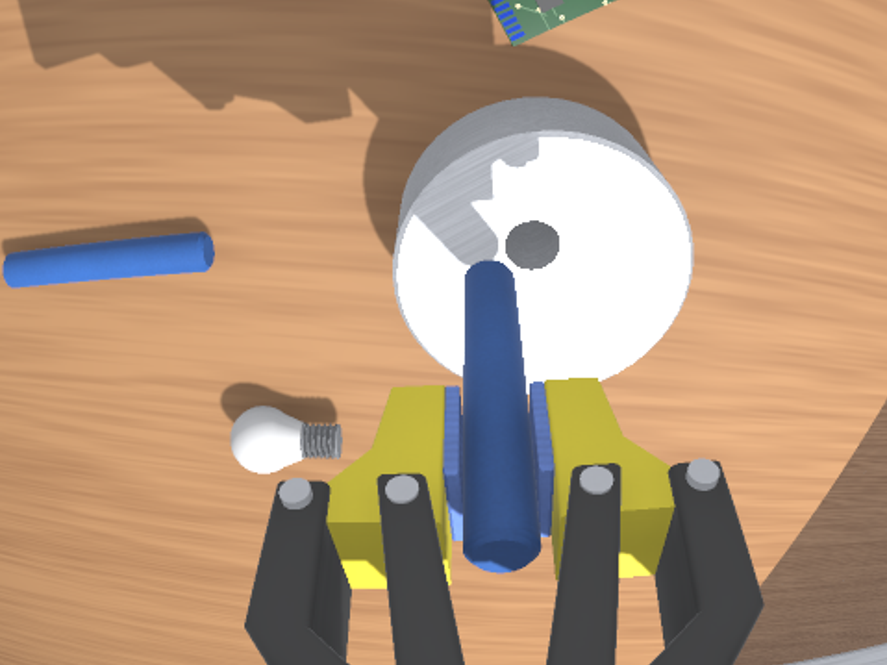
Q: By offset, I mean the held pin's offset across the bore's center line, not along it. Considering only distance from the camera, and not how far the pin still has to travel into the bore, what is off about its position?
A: It is too far from the camera
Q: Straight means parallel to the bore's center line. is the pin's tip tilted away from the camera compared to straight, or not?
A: no
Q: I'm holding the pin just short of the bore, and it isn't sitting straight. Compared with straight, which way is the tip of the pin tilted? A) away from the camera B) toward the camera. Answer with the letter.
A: B
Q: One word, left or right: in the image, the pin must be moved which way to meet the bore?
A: right
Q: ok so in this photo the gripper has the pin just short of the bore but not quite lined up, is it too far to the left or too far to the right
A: too far to the left
